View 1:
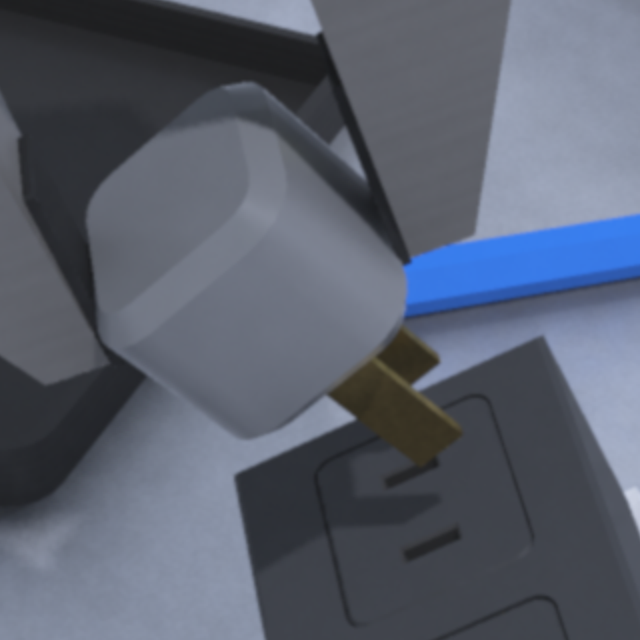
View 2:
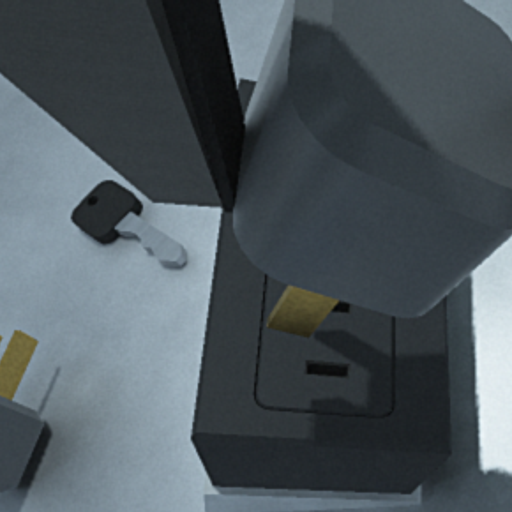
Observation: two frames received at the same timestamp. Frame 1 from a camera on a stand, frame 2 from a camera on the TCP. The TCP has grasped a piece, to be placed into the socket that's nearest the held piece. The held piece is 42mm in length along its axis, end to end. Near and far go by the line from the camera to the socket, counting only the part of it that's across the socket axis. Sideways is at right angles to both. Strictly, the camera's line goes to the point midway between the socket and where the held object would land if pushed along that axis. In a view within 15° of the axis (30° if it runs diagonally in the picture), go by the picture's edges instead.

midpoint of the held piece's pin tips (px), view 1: (431, 411)
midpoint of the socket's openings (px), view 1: (419, 506)
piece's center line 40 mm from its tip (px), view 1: (178, 209)
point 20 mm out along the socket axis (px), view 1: (349, 392)
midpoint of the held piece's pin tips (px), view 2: (290, 292)
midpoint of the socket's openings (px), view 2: (329, 336)
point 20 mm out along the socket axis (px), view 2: (341, 269)
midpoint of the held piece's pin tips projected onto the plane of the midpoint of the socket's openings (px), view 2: (289, 332)
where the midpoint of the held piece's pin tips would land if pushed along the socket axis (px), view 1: (473, 482)

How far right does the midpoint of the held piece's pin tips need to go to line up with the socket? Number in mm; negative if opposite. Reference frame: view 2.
+6.9

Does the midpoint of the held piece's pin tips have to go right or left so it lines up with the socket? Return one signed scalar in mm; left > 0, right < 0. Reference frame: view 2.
-6.9

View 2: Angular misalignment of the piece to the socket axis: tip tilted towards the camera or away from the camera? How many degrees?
towards, 1.1°

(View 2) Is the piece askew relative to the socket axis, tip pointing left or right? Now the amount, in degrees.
left, 17.1°
